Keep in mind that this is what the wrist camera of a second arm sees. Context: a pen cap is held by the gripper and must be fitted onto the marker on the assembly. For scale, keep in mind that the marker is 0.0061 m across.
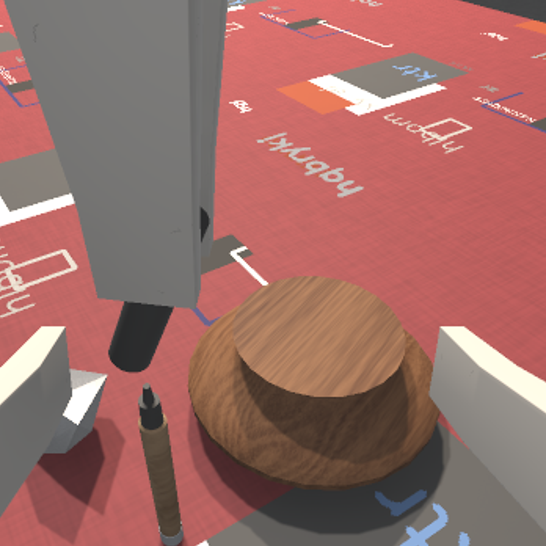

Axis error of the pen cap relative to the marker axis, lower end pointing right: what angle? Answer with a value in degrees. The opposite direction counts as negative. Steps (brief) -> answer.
Lower end at (129, 355)
10 mm back along its center line: (140, 328)
If it were straight, that would be at (124, 324)
The difference has a component of 15.1 px right
At about 4.59 px/mm, that's 15.1 / 4.59 = 3.3 mm
Its back end leans asin(3.3 / 10) = 19° that way, so its lower end points left
Answer: -19

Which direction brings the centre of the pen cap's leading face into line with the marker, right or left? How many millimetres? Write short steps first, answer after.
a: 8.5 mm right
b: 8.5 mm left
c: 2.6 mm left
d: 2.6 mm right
Lower end at (129, 355), marker at (146, 385)
Gap along the axis ≈ 10.6 mm
Pushed straight on, it lands at (135, 384)
Its miss has a component of 10.6 px left
Scale that way ≈ 4.12 px/mm
Offset = 10.6 / 4.12 = 2.6 mm
Answer: d

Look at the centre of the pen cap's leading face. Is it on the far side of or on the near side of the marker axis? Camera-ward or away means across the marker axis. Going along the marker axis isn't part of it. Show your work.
Lower end at (129, 355), marker at (146, 385)
Gap along the axis ≈ 10.6 mm
Pushed straight on, it lands at (135, 384)
Its miss has a component of 3.1 px to the far side
Scale that way ≈ 3.12 px/mm
Offset = 3.1 / 3.12 = 1.0 mm
Answer: Far side

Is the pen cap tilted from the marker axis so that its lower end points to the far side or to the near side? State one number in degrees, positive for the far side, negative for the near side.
8
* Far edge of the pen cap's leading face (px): (127, 338)
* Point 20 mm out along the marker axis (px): (136, 327)
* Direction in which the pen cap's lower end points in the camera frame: [-0.33, 0.65, 0.68]
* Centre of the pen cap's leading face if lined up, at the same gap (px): (141, 356)
